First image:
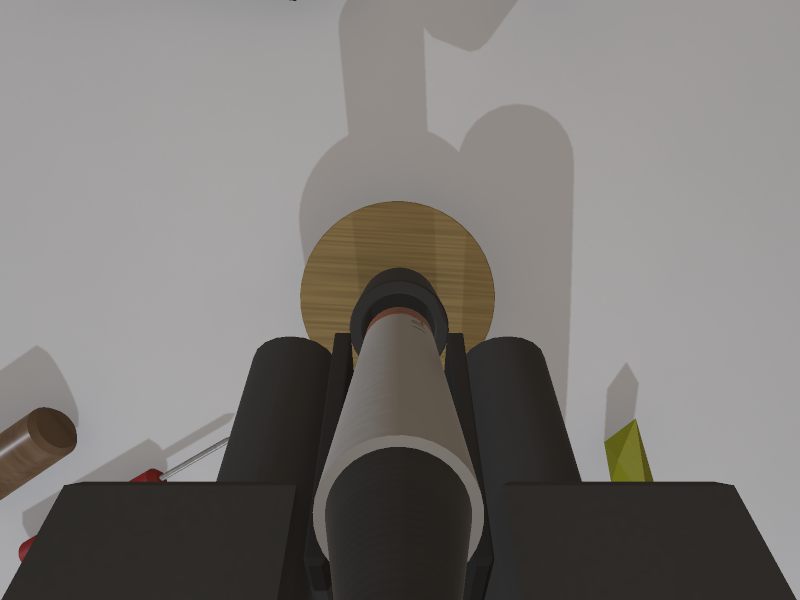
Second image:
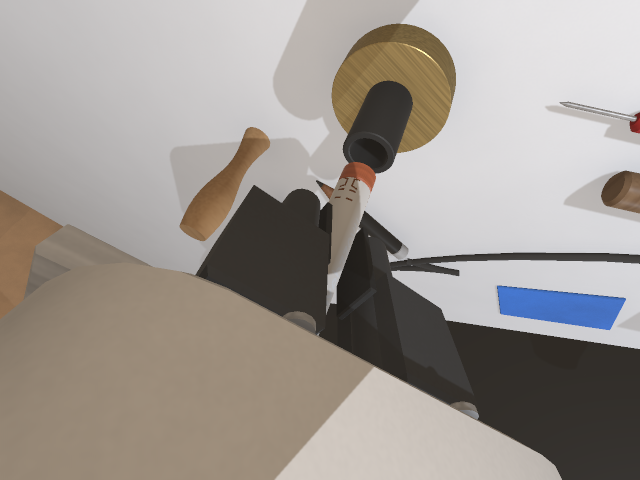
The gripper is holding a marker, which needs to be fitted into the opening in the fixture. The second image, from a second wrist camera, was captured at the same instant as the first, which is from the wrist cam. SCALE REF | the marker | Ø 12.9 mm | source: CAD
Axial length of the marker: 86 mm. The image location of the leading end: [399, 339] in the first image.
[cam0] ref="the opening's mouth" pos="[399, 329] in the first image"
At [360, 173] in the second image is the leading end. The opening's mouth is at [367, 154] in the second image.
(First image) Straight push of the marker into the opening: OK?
Yes. It's lined up and straight, so push it straight in.
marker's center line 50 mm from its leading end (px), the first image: [398, 448]
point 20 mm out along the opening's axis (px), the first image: [399, 351]
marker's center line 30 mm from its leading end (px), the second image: [334, 236]
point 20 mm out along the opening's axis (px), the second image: [352, 192]
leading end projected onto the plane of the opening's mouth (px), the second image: [367, 154]
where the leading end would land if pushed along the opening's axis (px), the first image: [399, 329]
